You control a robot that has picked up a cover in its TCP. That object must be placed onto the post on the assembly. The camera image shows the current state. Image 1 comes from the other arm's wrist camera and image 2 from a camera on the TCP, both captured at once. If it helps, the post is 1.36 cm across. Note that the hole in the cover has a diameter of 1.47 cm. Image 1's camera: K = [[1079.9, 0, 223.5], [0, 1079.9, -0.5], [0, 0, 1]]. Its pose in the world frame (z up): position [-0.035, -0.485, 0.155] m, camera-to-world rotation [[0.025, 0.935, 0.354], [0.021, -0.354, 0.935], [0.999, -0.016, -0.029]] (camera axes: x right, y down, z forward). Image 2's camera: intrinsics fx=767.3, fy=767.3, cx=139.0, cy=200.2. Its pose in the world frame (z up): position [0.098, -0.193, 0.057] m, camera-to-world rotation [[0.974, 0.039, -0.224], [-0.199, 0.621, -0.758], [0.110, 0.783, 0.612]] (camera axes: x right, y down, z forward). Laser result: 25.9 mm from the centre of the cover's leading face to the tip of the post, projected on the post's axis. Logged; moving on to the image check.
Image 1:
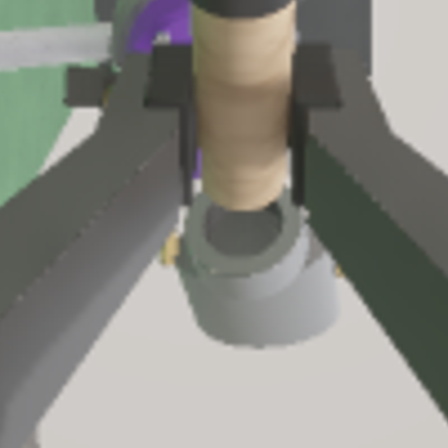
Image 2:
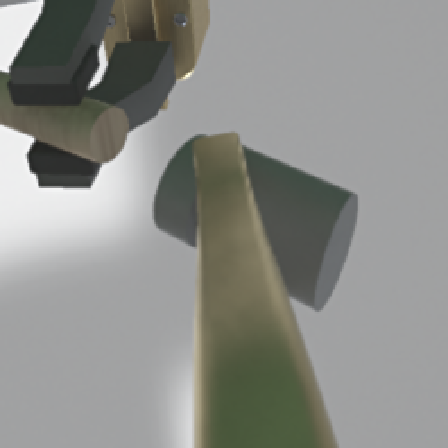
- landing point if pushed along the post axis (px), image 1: [242, 139]

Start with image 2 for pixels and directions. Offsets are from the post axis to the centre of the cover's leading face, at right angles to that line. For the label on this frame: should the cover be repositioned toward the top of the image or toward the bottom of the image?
Top

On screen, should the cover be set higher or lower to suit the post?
higher
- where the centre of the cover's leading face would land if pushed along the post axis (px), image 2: [91, 149]
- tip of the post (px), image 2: [109, 135]
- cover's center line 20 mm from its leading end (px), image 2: [267, 222]
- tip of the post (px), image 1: [242, 172]

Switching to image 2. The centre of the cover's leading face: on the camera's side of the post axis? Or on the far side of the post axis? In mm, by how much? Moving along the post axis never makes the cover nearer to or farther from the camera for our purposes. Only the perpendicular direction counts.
5 mm to the camera's side

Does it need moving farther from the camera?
Yes.
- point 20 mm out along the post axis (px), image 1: [242, 236]
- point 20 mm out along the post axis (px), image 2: [178, 159]
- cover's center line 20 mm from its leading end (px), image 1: [257, 277]
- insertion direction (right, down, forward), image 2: [-0.77, -0.31, 0.56]

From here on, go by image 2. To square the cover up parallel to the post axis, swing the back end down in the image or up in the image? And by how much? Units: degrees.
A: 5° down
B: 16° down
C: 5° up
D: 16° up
C
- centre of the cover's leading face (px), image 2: [183, 182]
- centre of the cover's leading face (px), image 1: [242, 221]

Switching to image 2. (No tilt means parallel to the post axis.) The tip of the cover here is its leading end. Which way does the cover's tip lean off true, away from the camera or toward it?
Toward

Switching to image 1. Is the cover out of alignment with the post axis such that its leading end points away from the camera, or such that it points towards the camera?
away
